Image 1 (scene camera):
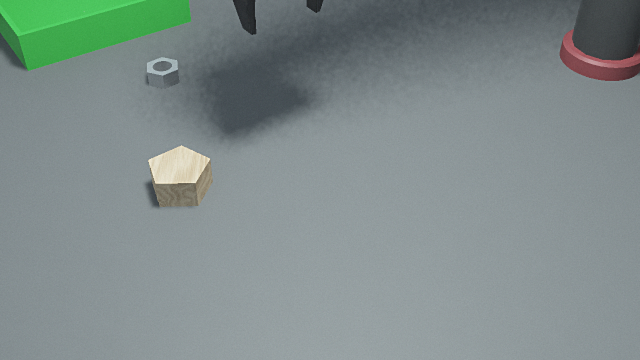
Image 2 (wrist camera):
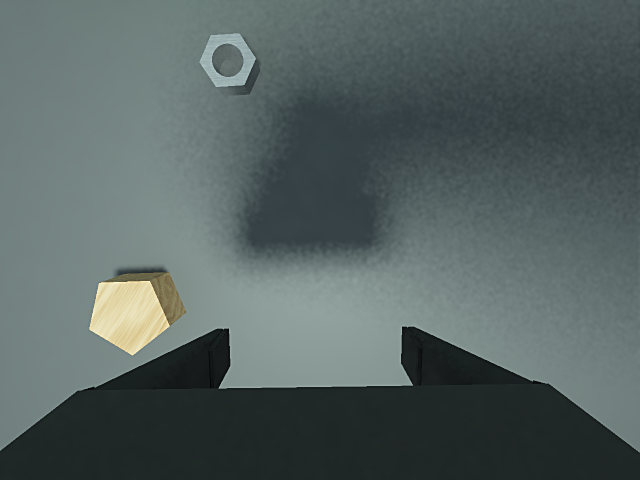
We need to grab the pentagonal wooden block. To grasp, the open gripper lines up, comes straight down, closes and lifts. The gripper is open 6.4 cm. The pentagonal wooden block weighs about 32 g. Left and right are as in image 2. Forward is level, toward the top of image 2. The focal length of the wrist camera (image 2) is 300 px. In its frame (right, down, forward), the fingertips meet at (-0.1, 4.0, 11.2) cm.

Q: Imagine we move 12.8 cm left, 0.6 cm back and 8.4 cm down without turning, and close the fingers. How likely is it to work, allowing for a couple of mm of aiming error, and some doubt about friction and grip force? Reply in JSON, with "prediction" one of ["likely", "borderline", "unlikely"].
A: {"prediction": "unlikely"}

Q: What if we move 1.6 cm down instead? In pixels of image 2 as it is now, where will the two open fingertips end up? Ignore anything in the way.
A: (241, 329) and (390, 327)

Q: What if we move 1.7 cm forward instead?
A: (228, 301) and (402, 299)

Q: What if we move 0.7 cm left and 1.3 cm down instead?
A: (222, 332) and (376, 330)

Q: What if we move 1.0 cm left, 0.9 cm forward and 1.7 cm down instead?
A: (217, 309) and (367, 307)

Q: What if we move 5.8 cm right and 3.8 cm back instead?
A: (382, 438) and (545, 435)

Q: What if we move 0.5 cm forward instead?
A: (229, 334) and (401, 332)

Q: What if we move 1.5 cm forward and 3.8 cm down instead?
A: (250, 282) and (380, 281)
